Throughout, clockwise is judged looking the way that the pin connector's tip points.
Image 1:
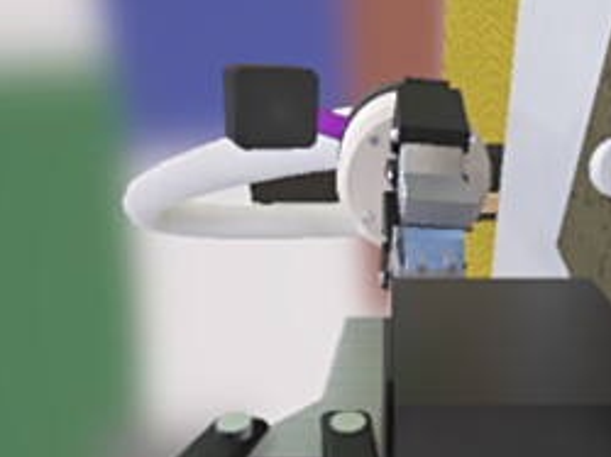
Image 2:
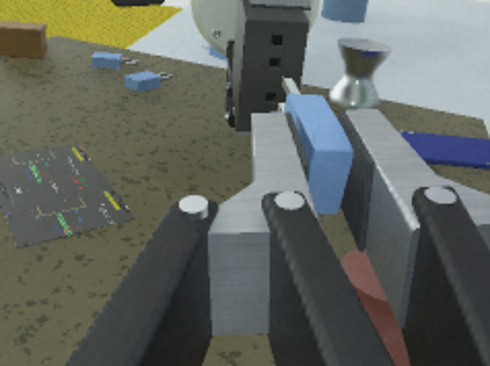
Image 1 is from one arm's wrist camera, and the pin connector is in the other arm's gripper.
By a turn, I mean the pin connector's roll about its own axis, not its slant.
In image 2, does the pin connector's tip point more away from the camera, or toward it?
Away
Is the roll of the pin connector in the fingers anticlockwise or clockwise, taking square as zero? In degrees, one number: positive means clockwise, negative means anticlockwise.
8
